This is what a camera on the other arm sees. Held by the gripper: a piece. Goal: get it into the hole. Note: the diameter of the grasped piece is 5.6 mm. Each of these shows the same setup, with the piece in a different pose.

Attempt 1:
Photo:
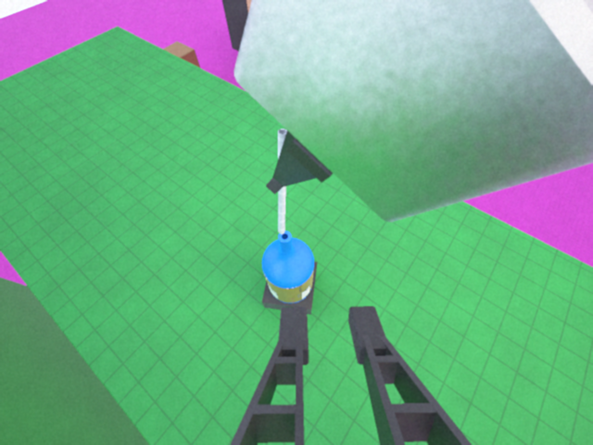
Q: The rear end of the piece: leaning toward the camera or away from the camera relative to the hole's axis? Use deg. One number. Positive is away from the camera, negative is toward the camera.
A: 5
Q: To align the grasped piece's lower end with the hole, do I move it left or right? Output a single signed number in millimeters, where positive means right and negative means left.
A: 2
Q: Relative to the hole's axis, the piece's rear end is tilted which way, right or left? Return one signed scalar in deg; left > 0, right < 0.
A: -5
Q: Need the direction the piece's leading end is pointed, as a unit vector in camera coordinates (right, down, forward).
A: [-0.05, 0.58, 0.81]
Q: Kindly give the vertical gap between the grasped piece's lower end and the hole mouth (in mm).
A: 11

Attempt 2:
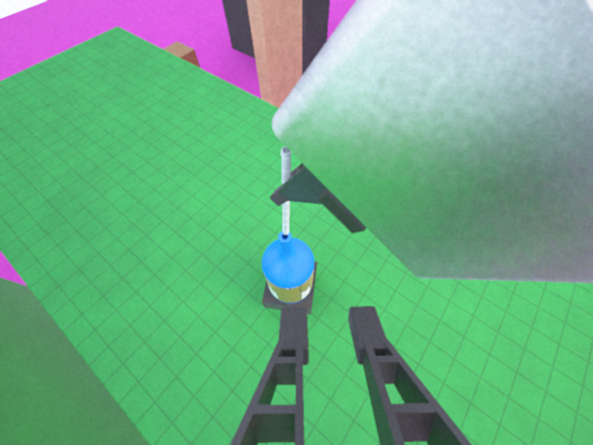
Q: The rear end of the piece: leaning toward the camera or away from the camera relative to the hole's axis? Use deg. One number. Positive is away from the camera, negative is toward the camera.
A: -3
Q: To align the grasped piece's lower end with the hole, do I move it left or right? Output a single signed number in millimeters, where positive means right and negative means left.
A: -1
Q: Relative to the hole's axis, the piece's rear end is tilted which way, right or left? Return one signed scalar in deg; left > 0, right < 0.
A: -3
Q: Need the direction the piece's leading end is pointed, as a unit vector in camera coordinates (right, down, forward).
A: [-0.04, 0.46, 0.89]
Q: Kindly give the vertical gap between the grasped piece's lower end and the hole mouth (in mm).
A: 11

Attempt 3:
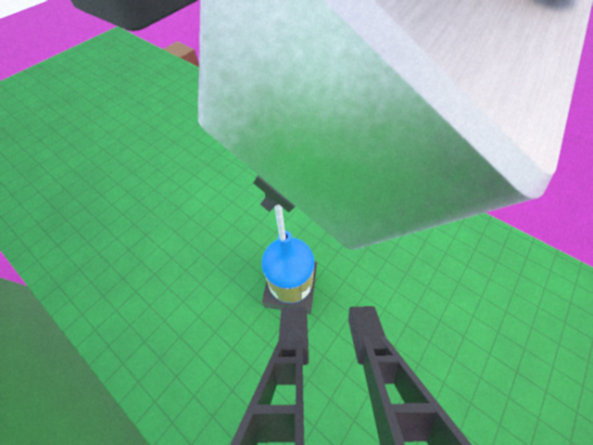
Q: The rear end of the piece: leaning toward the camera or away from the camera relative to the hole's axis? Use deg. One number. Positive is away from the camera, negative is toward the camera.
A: 0
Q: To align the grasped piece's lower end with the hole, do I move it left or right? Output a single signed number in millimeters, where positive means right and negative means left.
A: 2
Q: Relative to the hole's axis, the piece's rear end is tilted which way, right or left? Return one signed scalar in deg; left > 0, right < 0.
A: 0
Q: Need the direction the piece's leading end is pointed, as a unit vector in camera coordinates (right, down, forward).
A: [0.02, 0.50, 0.87]
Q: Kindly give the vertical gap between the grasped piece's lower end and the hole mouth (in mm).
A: 0

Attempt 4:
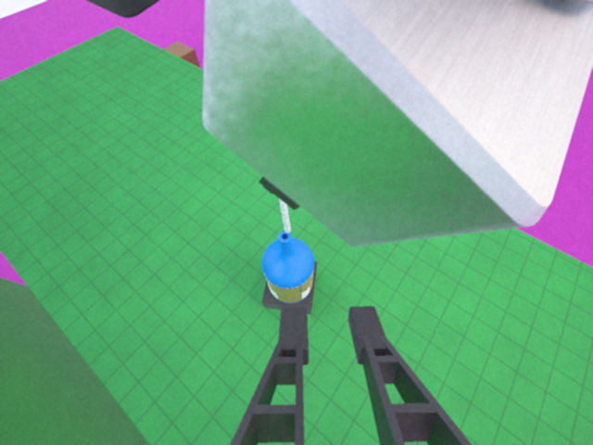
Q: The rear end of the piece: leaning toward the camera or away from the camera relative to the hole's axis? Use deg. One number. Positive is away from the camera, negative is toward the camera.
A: 6
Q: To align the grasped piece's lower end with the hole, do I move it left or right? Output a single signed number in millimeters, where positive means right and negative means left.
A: -3
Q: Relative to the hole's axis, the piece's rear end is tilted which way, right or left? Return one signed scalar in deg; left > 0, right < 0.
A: 2
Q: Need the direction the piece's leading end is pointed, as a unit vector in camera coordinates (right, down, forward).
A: [0.07, 0.58, 0.81]
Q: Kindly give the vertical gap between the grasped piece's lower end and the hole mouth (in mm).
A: 8

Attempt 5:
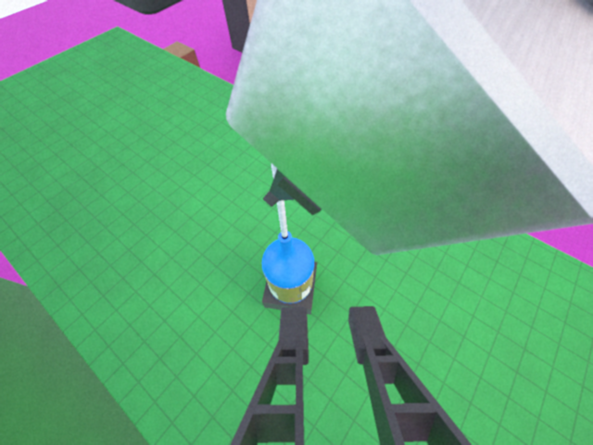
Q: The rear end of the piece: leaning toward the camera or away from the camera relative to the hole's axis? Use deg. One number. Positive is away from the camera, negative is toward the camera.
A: 0
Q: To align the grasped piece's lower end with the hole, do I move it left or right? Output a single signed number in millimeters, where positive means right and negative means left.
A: 0
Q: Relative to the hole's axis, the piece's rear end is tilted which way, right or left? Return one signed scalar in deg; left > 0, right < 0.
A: 0
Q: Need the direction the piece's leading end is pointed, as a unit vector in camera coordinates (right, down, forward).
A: [0.02, 0.50, 0.87]
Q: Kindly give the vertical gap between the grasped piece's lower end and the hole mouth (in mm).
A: 4

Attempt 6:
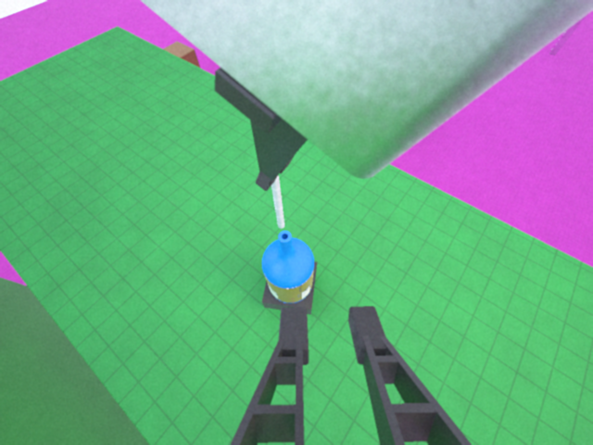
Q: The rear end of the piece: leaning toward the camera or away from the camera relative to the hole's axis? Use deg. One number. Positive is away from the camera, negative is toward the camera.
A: 0
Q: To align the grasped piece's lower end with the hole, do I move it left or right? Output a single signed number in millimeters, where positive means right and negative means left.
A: 2
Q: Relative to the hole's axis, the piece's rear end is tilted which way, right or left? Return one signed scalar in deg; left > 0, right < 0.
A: 0
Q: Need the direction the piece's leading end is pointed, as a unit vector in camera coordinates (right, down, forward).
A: [0.02, 0.50, 0.87]
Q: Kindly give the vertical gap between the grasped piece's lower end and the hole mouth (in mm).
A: 27

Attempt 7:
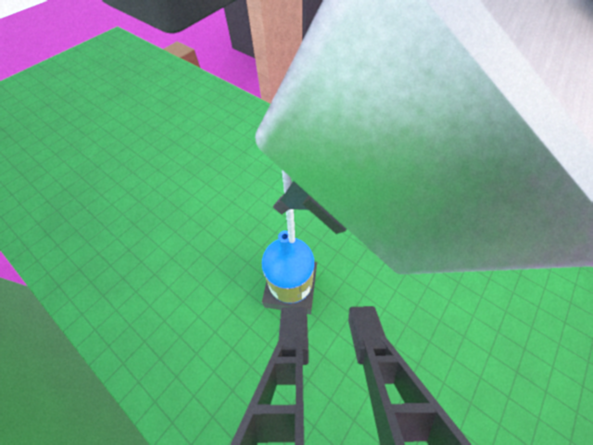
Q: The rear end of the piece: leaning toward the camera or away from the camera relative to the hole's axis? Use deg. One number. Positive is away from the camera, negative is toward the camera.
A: 0
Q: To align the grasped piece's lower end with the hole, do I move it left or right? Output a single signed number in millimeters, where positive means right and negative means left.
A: -6
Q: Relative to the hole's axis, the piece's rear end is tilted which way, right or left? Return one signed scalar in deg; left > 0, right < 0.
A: 0
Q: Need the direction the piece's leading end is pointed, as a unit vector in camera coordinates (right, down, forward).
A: [0.02, 0.50, 0.87]
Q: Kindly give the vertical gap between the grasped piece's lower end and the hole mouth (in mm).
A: 1

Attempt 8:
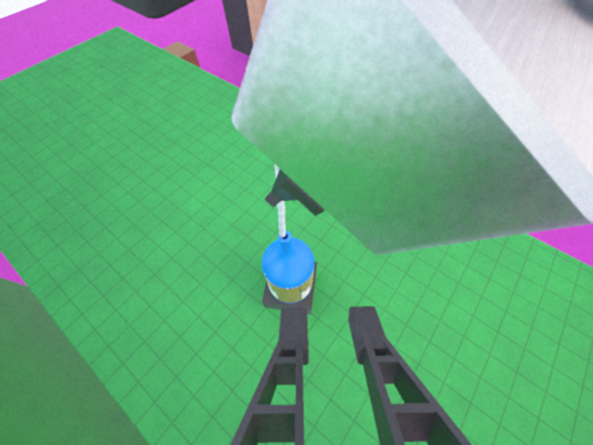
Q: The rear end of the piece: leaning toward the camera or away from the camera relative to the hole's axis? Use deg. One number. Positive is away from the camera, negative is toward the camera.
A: 0
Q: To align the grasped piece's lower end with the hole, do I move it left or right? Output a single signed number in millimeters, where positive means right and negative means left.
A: 2
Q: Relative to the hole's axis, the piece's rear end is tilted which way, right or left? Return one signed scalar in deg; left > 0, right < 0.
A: -3
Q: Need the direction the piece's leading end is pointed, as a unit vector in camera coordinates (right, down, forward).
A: [-0.03, 0.50, 0.87]
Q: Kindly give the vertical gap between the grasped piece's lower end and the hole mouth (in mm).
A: 3
